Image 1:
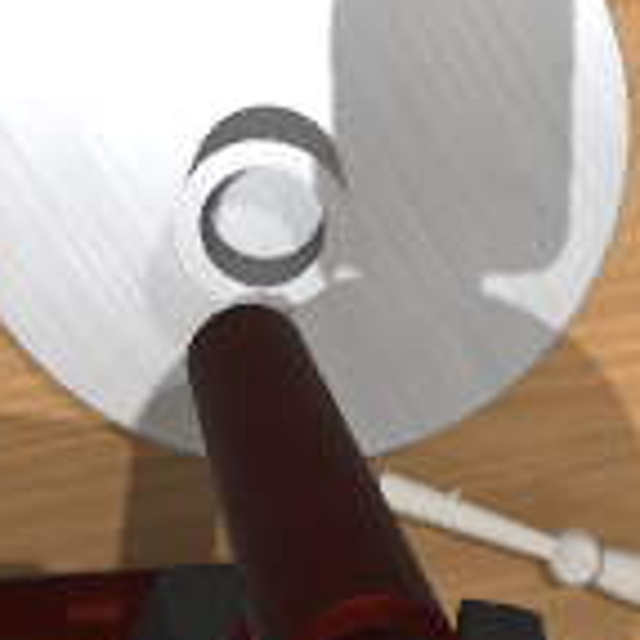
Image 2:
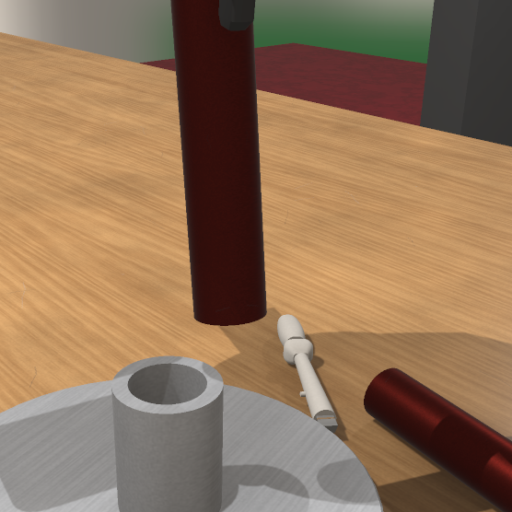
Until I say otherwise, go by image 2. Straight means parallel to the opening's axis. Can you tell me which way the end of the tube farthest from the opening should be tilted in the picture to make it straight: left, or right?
Right
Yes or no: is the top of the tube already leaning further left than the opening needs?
yes
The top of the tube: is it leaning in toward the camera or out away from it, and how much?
Out away from the camera, 9 degrees
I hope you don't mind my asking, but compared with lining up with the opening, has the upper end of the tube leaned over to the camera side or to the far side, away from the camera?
Far side
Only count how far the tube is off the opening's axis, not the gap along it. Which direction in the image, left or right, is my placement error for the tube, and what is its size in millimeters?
Right, 13.5 mm
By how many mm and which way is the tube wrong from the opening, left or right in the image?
13.5 mm right
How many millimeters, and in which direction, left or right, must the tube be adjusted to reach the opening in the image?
13.5 mm, left
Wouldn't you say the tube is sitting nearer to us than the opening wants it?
No
